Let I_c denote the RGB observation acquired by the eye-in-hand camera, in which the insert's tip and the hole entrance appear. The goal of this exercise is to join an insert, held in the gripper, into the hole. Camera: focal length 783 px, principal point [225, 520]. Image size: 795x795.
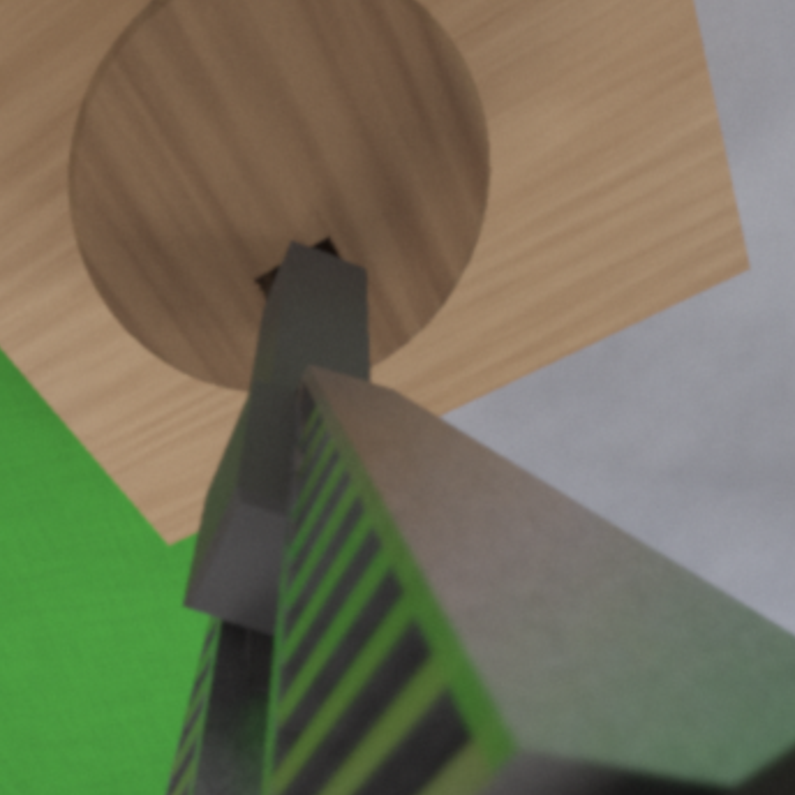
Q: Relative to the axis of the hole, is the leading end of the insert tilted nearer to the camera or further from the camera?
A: Nearer
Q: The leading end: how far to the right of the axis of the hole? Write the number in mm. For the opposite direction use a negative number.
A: 1
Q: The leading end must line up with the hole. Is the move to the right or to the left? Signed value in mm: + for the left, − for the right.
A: 1
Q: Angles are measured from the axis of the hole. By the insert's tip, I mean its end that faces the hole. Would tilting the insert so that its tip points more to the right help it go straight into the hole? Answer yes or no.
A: no
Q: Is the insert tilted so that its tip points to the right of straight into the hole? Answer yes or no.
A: yes
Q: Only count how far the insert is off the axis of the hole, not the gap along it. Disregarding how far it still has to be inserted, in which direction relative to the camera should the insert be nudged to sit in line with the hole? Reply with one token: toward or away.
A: away
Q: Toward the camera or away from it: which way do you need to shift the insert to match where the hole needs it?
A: Away
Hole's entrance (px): [310, 293]
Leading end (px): [313, 290]
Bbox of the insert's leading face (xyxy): [262, 239, 366, 336]
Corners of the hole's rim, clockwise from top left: [255, 279], [328, 236], [365, 306], [294, 344]
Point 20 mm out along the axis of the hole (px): [318, 338]
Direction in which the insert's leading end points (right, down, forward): [0.12, -0.66, 0.74]
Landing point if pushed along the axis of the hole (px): [312, 287]
